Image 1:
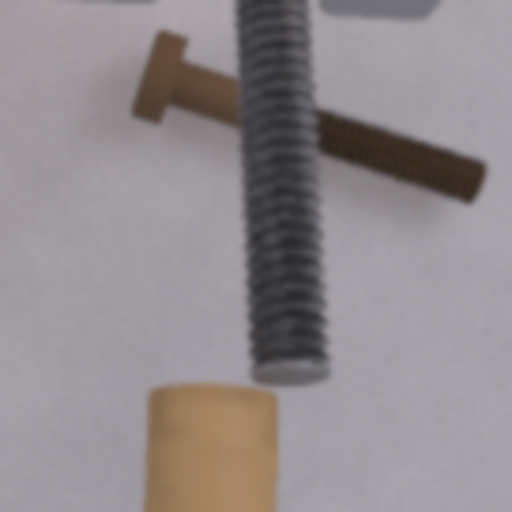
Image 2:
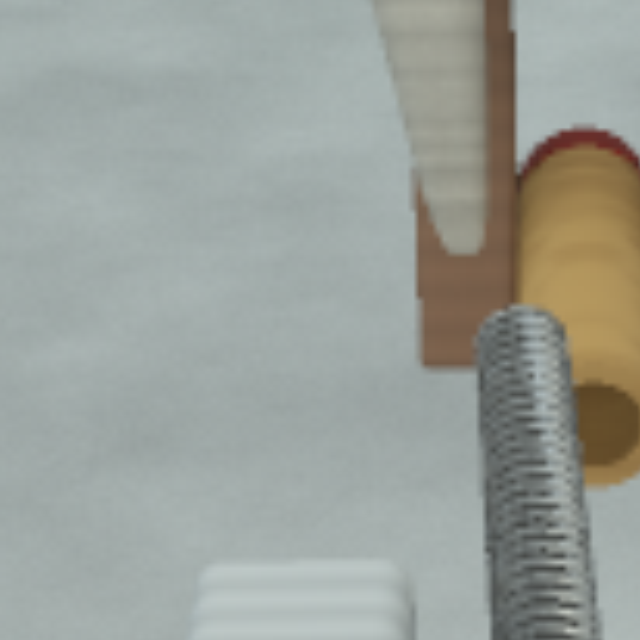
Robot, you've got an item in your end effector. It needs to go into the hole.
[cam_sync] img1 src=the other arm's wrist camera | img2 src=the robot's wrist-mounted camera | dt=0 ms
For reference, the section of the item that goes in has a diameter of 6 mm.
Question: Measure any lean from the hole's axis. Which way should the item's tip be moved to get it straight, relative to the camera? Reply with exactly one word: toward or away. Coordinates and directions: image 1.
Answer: away
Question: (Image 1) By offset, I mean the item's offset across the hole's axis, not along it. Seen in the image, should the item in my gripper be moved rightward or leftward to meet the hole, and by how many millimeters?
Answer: Leftward, 5.6 mm
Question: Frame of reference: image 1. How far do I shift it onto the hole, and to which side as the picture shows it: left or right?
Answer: 5.6 mm to the left
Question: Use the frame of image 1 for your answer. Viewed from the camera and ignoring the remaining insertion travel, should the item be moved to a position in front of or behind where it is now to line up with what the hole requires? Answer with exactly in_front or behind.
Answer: behind
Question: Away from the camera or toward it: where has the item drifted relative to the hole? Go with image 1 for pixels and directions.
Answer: Toward it
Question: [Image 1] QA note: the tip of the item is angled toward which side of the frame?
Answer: Right
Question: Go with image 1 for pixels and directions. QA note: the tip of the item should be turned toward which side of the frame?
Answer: Left
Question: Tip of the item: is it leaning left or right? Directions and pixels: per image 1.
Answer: Right.
